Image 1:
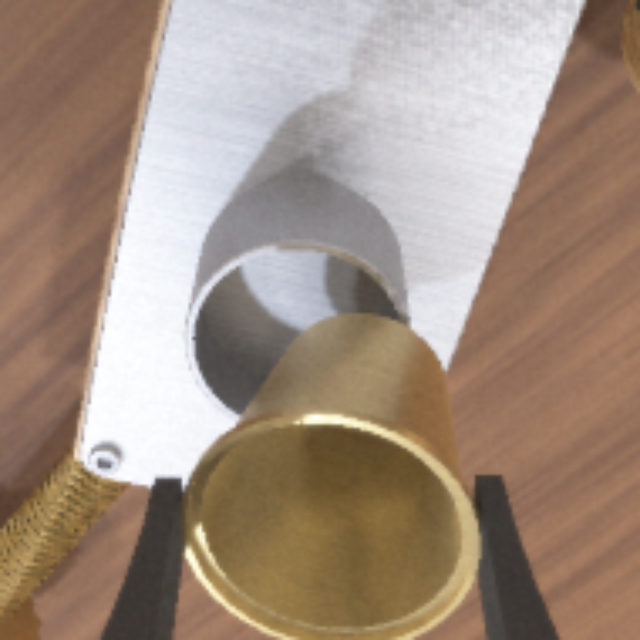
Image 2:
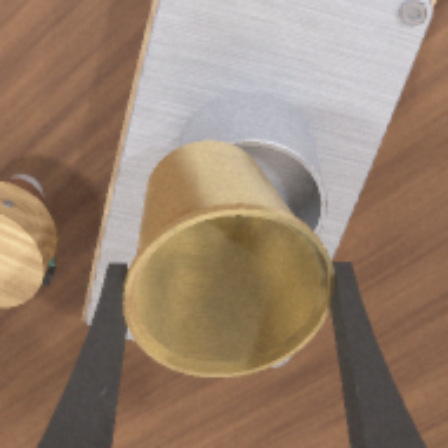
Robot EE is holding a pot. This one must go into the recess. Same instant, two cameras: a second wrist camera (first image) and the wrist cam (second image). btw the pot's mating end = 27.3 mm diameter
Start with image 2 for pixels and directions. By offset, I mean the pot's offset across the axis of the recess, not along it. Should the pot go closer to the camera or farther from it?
Farther

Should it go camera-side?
No.

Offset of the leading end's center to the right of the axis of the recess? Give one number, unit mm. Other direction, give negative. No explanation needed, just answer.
-10.3

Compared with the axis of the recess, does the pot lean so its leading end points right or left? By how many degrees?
8.4 deg left

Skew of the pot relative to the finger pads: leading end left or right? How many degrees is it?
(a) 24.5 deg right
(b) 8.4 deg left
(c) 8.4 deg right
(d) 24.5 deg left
b

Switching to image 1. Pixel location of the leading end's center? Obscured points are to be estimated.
(362, 387)

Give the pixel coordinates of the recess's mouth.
(298, 345)

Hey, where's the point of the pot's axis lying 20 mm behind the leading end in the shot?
(346, 460)

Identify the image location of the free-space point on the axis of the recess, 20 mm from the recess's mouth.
(295, 414)

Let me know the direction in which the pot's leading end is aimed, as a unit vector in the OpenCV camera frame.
[0.14, -0.58, 0.80]

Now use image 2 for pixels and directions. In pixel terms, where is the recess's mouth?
(249, 208)

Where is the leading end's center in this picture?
(205, 193)

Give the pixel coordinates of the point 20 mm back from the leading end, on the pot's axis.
(217, 243)

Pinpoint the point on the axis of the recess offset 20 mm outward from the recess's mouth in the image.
(252, 259)

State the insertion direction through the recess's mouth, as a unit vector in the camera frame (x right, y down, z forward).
[-0.01, -0.59, 0.81]

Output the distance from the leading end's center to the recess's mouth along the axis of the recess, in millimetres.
3.1

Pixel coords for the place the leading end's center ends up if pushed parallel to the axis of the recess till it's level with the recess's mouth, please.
(205, 186)

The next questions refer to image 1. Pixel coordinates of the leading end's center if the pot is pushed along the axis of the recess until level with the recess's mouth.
(362, 377)

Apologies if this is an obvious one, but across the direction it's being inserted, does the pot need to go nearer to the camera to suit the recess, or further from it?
nearer

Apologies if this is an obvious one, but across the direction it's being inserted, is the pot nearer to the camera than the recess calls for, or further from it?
further
